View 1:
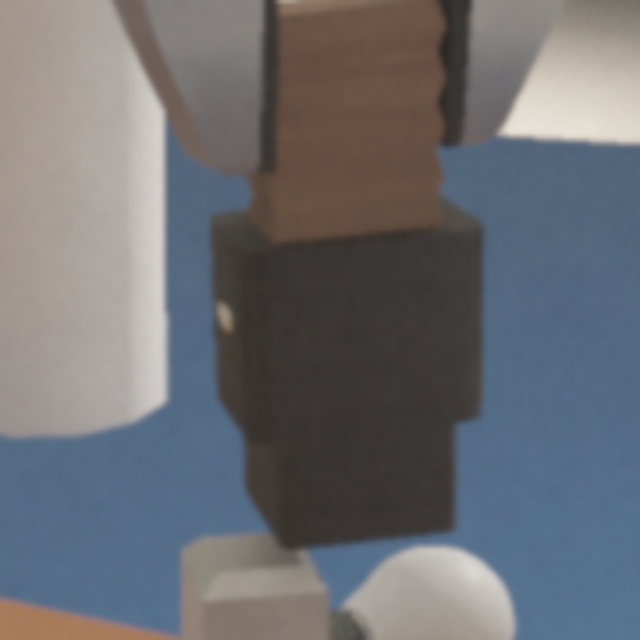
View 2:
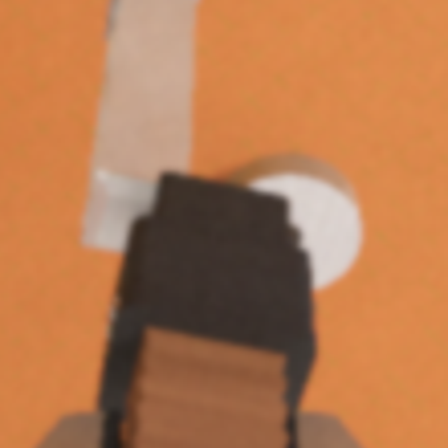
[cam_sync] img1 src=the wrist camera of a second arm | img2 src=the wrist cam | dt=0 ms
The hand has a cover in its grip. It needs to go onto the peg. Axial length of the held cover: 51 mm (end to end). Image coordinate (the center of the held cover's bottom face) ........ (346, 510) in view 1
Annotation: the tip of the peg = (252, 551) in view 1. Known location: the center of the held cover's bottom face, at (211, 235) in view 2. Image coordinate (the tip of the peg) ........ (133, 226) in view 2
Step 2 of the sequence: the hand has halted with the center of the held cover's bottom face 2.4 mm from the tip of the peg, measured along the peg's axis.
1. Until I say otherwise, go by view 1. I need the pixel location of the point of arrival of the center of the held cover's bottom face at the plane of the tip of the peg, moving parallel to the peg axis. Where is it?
(346, 532)

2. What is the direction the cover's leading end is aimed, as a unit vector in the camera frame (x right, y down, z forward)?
[0.09, 0.93, 0.36]

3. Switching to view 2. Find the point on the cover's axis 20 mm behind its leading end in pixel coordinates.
(207, 327)

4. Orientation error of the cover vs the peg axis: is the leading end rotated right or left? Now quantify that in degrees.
1° right

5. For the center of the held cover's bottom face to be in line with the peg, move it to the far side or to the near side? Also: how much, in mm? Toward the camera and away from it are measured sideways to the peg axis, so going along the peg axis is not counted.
1 mm to the far side

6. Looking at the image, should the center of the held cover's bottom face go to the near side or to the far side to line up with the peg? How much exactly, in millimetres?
1 mm to the far side

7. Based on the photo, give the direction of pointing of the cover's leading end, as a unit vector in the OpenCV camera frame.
[0.02, -0.52, 0.85]

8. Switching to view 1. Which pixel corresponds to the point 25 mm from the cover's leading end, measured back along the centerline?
(343, 271)

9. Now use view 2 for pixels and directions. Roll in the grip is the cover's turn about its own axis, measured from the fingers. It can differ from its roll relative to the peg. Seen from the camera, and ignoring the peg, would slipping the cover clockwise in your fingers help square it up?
No

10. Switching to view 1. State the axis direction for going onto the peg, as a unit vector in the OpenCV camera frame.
[0.06, 0.92, 0.39]

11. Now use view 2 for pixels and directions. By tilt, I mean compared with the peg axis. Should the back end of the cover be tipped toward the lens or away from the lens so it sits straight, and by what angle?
Away from the lens, 2°

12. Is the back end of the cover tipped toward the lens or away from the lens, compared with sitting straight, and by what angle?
Toward the lens, 2°

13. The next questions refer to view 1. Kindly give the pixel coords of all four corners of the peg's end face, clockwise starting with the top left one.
(203, 537), (284, 531), (304, 565), (219, 572)

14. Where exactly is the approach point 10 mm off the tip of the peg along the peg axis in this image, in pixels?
(253, 458)

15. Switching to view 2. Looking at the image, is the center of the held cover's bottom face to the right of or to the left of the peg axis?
Right

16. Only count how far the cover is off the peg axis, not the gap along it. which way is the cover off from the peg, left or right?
right

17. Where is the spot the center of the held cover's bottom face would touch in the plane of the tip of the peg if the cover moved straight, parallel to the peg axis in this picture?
(211, 225)

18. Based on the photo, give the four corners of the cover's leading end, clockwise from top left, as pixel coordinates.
(160, 166), (292, 195), (259, 300), (133, 275)

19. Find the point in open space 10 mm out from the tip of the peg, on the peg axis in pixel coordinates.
(129, 271)

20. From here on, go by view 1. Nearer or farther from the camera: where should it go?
nearer

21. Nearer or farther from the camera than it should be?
farther
